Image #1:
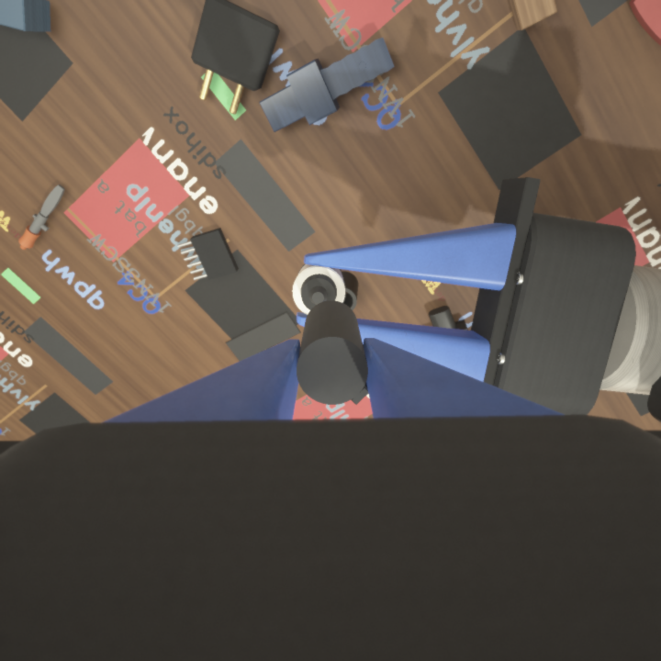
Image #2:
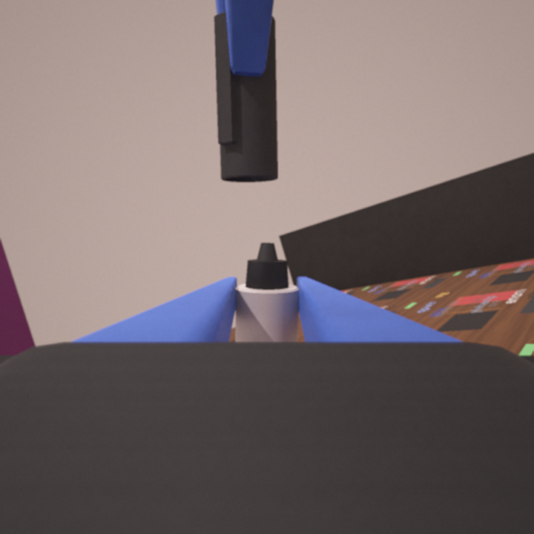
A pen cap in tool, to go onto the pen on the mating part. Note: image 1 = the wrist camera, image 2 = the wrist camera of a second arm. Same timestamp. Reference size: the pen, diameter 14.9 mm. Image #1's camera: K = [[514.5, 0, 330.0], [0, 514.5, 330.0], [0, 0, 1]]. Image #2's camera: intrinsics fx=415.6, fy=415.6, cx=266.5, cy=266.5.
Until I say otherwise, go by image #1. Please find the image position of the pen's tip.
(318, 297)
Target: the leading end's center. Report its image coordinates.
(331, 326)
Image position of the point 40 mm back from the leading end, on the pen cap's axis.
(332, 362)
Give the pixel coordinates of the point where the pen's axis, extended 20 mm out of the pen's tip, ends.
(316, 307)
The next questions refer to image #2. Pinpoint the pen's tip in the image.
(267, 242)
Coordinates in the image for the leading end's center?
(249, 179)
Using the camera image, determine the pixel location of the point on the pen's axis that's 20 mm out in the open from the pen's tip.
(268, 182)
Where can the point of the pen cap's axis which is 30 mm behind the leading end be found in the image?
(247, 81)
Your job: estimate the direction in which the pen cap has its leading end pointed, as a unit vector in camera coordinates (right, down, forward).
[0.02, 0.99, 0.10]
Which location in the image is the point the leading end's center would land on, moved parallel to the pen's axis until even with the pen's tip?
(249, 243)
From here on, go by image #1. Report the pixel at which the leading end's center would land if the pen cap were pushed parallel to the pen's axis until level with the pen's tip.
(331, 315)
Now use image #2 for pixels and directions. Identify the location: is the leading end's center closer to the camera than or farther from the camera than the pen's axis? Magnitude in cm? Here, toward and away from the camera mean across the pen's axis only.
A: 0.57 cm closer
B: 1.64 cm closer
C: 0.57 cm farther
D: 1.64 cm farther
A
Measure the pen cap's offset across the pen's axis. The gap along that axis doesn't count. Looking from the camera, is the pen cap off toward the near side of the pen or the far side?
Near side
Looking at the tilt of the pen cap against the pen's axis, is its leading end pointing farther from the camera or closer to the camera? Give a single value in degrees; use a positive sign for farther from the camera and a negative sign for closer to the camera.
0
